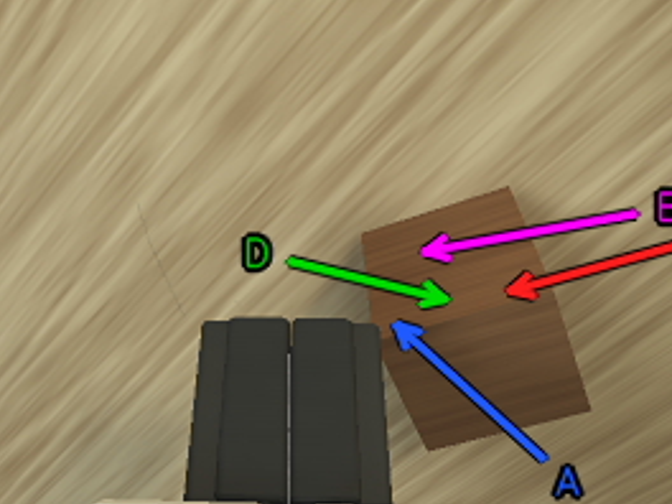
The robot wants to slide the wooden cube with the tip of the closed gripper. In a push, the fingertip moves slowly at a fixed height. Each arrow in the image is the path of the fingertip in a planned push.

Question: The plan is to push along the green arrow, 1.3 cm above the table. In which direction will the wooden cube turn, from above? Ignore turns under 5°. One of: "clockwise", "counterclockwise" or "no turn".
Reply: clockwise
